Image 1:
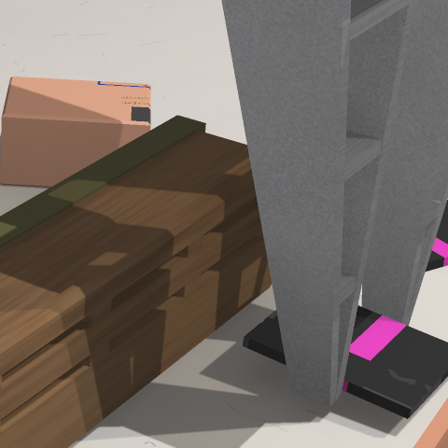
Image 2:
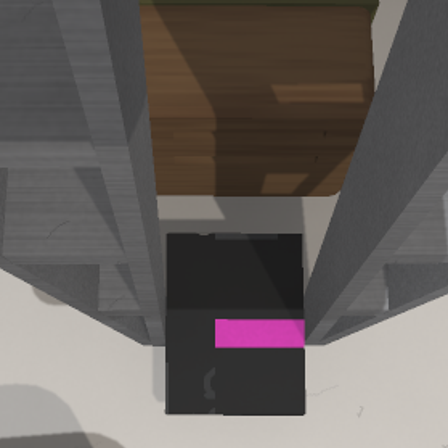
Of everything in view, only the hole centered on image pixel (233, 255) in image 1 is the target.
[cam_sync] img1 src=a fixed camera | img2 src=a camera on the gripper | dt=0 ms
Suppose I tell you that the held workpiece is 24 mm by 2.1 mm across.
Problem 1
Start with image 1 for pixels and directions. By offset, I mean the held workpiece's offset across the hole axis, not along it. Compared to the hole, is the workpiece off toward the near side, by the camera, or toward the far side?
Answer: Toward the far side, 2.7 mm.

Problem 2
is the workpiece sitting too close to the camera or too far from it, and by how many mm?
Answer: too far from the camera, 2.7 mm

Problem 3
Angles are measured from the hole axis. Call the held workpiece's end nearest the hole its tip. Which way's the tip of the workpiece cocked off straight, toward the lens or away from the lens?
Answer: Toward

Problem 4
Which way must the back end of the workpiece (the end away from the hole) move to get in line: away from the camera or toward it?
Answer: Toward it

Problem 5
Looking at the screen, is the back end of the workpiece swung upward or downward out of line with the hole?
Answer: downward

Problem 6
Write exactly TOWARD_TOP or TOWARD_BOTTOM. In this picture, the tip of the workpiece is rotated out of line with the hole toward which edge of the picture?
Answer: TOWARD_TOP

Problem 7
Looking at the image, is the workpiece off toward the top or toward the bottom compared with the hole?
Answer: It's off toward the bottom of the image.

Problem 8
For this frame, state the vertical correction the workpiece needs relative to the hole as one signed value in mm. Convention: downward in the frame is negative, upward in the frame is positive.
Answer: +7.7 mm
